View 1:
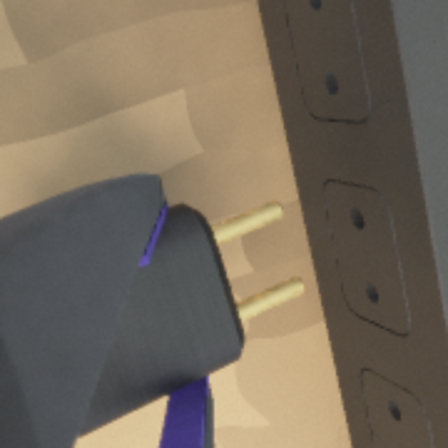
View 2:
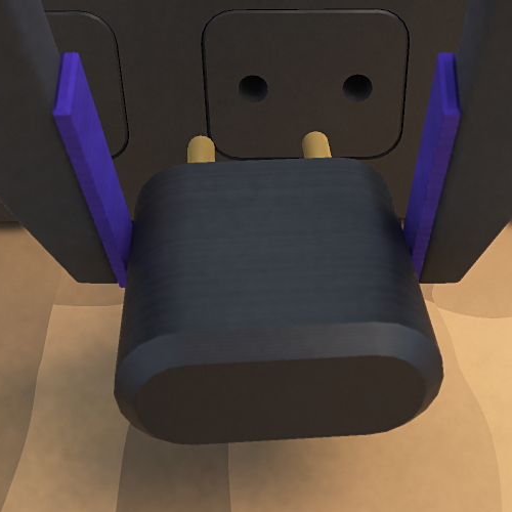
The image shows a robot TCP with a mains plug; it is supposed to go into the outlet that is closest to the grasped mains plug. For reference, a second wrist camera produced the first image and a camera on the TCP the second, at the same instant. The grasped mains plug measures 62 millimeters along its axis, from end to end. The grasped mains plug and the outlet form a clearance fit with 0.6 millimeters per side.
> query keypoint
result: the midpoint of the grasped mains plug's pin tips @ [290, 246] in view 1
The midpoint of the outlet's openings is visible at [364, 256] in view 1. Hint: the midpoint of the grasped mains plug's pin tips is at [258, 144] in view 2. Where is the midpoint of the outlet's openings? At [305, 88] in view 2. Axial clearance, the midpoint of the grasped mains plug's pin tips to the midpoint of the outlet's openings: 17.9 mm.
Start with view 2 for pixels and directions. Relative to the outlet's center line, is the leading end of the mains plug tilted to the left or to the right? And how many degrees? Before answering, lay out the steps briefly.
Leading end at [258, 144]
50 mm back along its center line: [275, 334]
If it were straight, that would be at [251, 339]
The difference has a component of 24.6 px to the right
At about 8.05 px/mm, that's 24.6 / 8.05 = 3.1 mm
Its rear end leans asin(3.1 / 50) = 4° that way, so its leading end points to the left
Answer: left, 4 degrees
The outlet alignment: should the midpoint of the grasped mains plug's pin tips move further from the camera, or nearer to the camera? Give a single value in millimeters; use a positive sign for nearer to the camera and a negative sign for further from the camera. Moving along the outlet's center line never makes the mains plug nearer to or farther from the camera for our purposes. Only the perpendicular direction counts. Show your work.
View 2: leading end at [258, 144], outlet at [305, 88]
View 1: leading end at [290, 246], outlet at [364, 256]
Let g be the gap along the axis, d the offset away from view 2's camera, and s the offset to the right in view 2
s ≈ -8.3 mm
In view 2 it looks 8.6 mm out along the axis: 0.43 g + 0.9 d + 0.05 s = 8.6
In view 1 it looks 15.0 mm out along the axis: 0.88 g + 0.44 d + 0.18 s = 15.0
Solving: g = 18.0 mm, d = 1.4 mm
Answer: +1.4
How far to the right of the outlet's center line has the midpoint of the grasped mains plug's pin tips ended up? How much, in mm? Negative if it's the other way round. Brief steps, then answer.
Leading end at [258, 144], outlet at [305, 88]
Gap along the axis ≈ 17.9 mm
Pushed straight in, it lands at [260, 96]
Its miss has a component of 45.3 px to the left
Scale that way ≈ 5.48 px/mm
Offset = 45.3 / 5.48 = 8.3 mm
Answer: -8.3
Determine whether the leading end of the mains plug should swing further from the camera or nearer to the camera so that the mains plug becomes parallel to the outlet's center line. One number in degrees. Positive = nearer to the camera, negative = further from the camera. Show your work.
If it were straight, the mains plug would be seen about 29° from end-on
It's seen about 28° from end-on
Its rear end leans 29 - 28 = 1° nearer to the camera, so its leading end points further from the camera
Answer: +1
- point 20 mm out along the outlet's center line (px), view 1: [292, 284]
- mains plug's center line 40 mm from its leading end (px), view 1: [132, 317]
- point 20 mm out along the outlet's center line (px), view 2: [308, 141]
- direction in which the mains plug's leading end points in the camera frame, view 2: [-0.08, -0.60, 0.79]
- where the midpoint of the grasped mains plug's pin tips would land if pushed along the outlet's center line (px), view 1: [355, 223]
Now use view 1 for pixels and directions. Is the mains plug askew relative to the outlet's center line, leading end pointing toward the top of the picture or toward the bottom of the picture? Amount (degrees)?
up, 4 degrees
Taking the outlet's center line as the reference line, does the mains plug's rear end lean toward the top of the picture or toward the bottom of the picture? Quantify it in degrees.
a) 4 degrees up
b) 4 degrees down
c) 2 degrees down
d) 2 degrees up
b
